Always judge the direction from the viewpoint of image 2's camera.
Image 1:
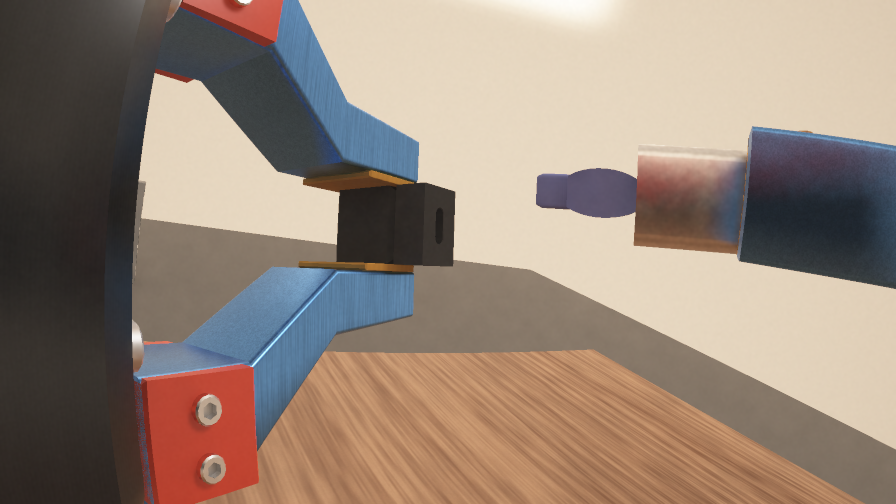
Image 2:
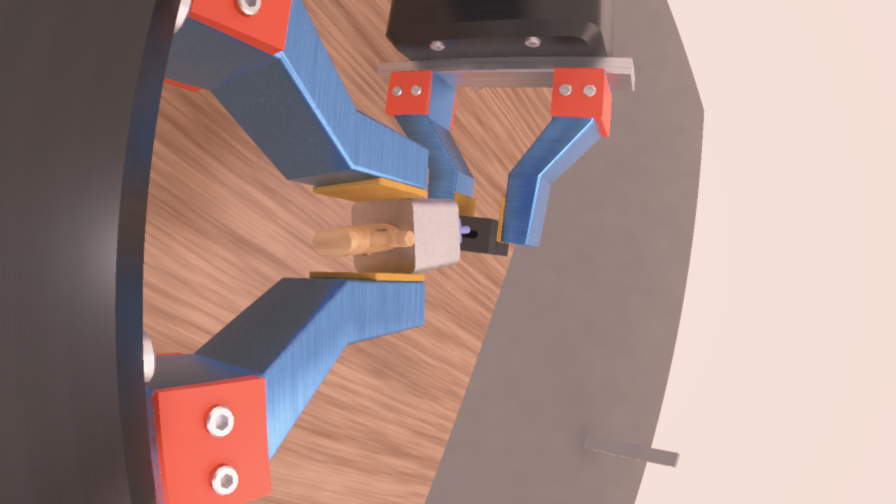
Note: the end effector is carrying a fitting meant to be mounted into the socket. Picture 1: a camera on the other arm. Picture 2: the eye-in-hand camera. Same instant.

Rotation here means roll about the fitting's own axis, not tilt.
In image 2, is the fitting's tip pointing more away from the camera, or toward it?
away
